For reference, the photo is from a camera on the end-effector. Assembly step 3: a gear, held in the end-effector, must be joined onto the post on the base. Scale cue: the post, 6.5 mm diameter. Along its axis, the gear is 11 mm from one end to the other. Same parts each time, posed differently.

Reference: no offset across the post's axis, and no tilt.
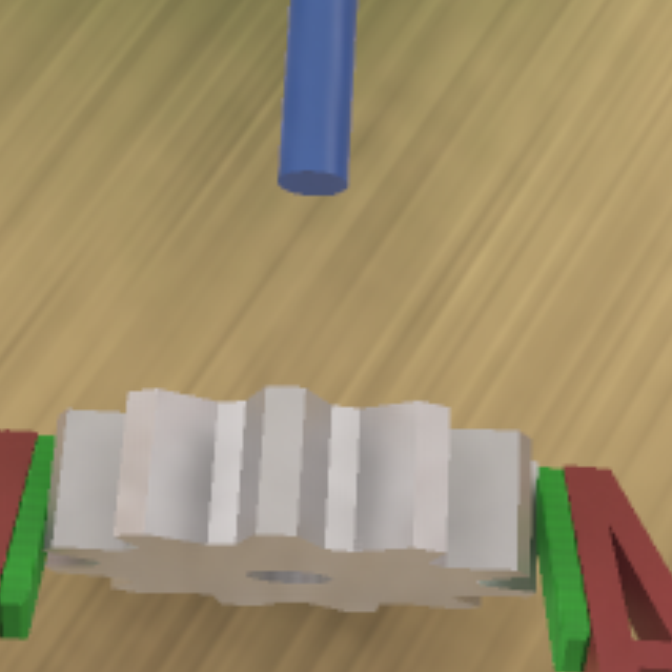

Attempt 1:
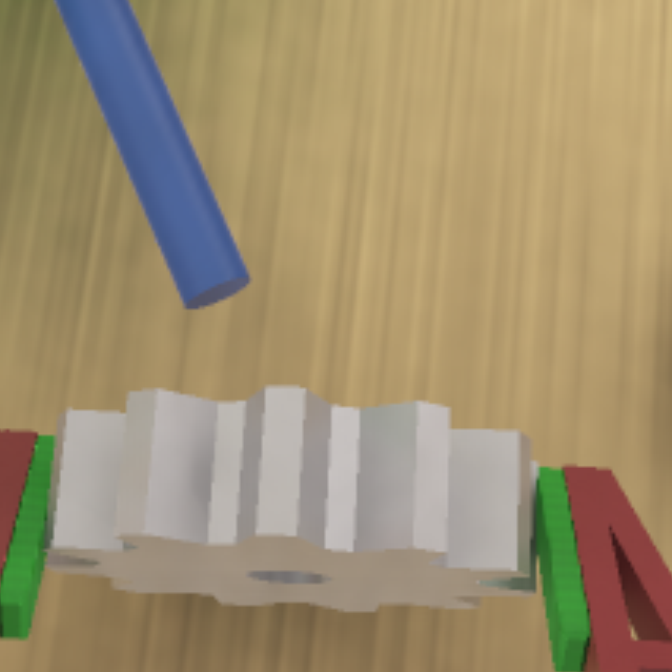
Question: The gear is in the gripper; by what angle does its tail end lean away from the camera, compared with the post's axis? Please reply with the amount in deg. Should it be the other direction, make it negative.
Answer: -6

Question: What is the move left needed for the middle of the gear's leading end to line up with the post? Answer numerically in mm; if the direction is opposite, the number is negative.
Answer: 1.0

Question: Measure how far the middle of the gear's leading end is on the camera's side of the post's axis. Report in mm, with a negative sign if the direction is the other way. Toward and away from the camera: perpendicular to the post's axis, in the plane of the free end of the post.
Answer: 1.9

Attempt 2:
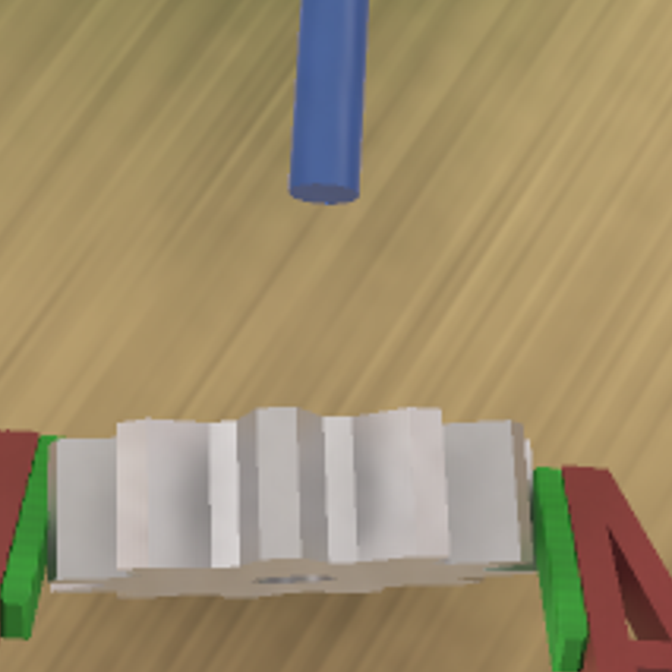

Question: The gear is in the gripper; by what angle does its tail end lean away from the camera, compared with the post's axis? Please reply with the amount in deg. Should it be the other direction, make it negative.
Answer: 0

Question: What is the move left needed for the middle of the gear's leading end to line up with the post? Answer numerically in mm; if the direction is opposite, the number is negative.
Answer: -1.6

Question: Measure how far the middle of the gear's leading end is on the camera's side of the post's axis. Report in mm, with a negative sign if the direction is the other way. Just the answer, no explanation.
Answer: 1.6
